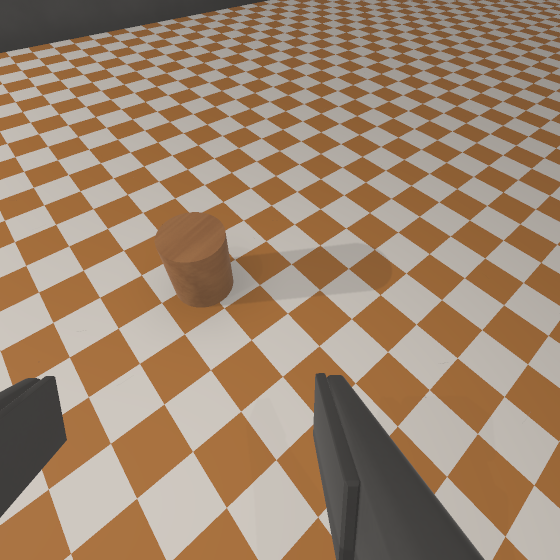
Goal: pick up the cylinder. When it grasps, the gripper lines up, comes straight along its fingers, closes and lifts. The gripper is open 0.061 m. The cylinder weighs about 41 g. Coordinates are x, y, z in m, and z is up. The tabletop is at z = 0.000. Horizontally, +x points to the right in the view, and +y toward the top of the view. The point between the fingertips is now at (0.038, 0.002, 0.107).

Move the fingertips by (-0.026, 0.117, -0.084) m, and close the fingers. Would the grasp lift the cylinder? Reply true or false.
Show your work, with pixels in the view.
Open fingertips: (161, 259) and (251, 259)
Their height above the table: 0.022 m
Way in: clear.
The fingers overlap it by 0.036 m from their tips.
Width at the pads: 0.041 m
Once gripped, the pads press on it head-on.
Weight: about 41 g
Center of mass: (198, 261)
The pads can hold that.
Answer: true
